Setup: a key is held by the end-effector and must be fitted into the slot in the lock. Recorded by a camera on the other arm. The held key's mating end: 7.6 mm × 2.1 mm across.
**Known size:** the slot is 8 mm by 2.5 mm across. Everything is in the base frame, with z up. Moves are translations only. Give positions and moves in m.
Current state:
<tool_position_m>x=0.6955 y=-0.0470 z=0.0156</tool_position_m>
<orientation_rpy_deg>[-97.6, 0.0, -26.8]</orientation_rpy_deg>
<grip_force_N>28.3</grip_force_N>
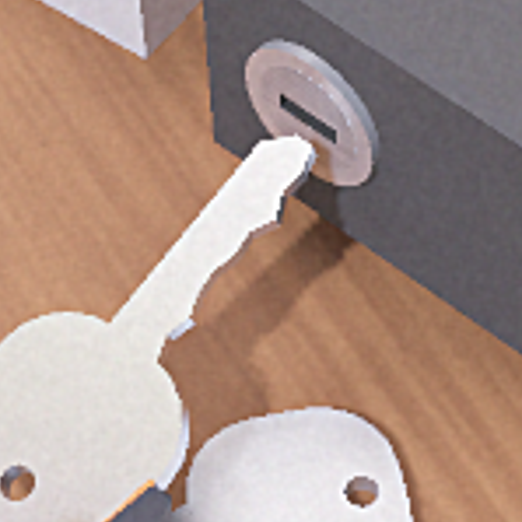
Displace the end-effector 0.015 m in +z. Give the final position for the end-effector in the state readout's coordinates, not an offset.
x=0.6955 y=-0.0470 z=0.0306
